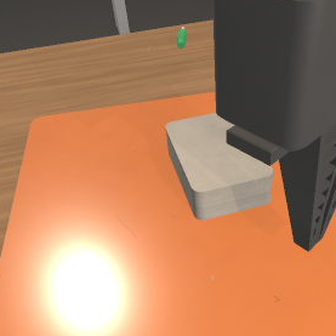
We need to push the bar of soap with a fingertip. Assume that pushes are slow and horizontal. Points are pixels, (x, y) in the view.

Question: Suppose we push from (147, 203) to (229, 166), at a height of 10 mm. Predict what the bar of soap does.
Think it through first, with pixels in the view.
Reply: In the view, it goes mostly right.
The center of mass is at (215, 160).
The push's line passes below the center of mass.
Pushing right, below the center of mass, turns it counterclockwise.
Answer: It slides, and turns counterclockwise by about 35° (seen from above).
